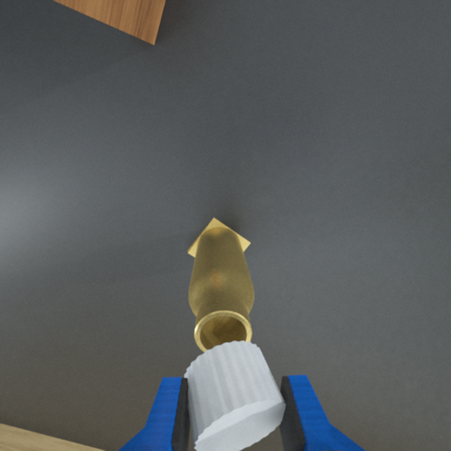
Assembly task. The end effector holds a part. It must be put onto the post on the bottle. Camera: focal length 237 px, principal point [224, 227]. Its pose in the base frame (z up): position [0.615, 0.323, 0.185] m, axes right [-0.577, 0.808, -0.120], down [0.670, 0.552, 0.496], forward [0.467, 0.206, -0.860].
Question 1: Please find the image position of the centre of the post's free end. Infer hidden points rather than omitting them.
[223, 335]
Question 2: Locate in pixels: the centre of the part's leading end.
[224, 368]
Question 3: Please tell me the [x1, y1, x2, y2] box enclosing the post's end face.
[195, 312, 251, 357]
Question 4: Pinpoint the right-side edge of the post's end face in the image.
[251, 334]
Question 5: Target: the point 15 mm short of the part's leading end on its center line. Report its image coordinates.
[236, 408]
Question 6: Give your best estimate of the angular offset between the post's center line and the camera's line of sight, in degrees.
42
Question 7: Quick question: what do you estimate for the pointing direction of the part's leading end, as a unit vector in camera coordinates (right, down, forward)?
[-0.29, -0.47, 0.83]
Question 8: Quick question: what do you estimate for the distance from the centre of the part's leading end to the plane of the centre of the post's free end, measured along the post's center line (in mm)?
17.8
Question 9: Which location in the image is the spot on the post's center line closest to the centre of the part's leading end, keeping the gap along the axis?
[224, 367]
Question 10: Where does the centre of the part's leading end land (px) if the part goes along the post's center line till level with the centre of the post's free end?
[222, 336]
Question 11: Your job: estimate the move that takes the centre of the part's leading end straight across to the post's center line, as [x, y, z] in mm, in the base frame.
[-0.4, 0.0, -0.1]
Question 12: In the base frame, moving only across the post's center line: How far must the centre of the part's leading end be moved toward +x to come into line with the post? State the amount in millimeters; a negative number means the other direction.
-0.4
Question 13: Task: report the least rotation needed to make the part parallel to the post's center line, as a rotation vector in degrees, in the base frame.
[18, -1, 5]
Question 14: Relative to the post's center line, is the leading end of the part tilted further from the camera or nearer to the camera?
Nearer
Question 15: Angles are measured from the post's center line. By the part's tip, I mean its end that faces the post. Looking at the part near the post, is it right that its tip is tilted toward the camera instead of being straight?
Yes
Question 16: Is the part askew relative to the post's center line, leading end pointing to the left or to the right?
Left
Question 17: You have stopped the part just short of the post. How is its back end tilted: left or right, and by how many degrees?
Right, 15°
